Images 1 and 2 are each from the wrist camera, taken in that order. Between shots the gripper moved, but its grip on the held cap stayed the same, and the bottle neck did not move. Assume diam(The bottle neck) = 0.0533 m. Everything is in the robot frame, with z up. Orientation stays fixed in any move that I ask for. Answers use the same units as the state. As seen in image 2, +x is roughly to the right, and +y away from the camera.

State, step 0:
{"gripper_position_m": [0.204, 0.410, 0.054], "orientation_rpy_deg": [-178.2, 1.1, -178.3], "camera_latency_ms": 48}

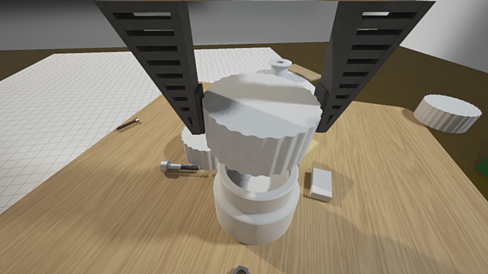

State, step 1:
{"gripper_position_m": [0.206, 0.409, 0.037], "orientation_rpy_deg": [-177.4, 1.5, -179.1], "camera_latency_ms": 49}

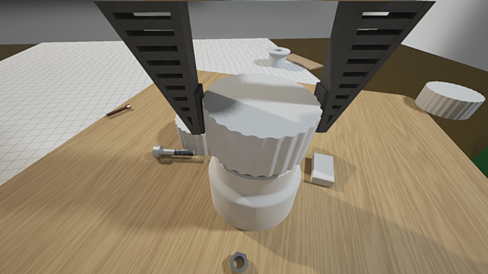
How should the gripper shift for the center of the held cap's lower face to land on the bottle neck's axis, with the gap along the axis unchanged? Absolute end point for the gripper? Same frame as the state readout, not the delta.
[0.207, 0.411, 0.037]
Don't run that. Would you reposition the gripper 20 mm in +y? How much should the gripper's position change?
[0.000, 0.020, 0.000]
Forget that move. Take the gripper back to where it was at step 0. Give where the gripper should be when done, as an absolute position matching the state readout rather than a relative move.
[0.204, 0.410, 0.054]
